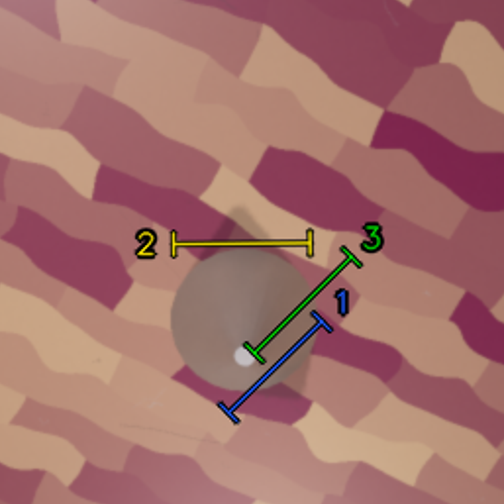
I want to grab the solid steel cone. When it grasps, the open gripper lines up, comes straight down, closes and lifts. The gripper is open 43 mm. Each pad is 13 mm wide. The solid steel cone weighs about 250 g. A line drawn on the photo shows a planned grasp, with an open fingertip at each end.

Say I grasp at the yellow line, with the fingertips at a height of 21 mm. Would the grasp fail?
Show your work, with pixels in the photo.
Open fingertips: (173, 244) and (310, 243)
Way in: clear.
Between the pads: nothing. They close 11 mm to the side of it.
Answer: Yes
